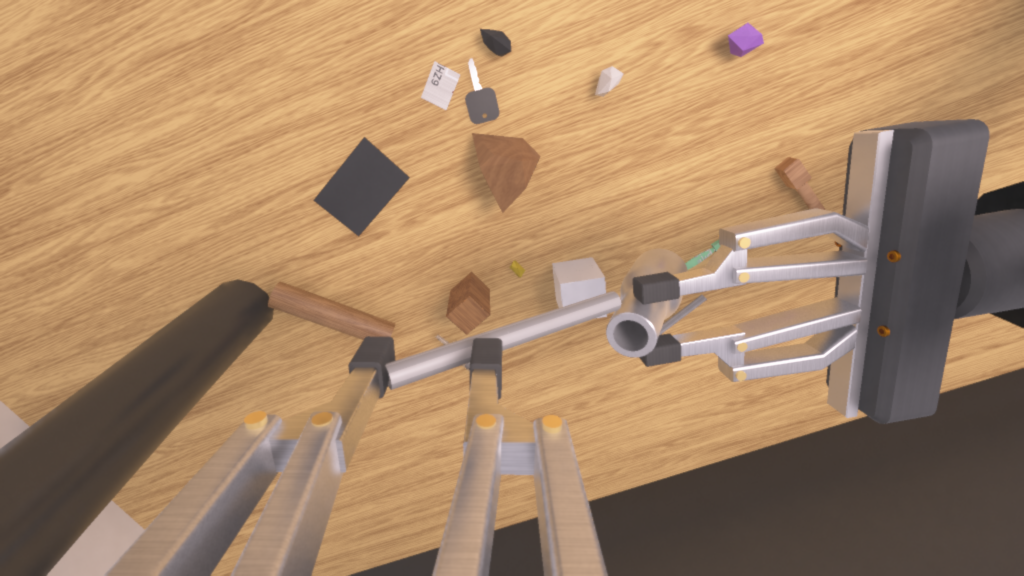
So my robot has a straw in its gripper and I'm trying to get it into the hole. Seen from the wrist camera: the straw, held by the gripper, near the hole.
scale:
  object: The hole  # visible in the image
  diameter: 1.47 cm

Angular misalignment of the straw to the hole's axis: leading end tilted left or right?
Right

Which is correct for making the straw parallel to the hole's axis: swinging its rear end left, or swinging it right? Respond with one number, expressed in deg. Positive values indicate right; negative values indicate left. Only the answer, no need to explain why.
30

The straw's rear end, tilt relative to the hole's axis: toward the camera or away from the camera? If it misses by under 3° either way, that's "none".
Away

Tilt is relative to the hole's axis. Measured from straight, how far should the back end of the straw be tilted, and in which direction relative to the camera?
13°, toward the camera

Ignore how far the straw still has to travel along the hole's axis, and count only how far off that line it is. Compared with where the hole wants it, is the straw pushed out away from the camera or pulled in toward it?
Pulled in

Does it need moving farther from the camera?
Yes.
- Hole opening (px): [630, 335]
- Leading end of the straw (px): [613, 300]
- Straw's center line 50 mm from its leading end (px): [506, 337]
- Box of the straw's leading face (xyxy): [606, 291, 621, 310]
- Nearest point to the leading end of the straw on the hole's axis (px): [626, 345]
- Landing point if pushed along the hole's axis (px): [619, 292]
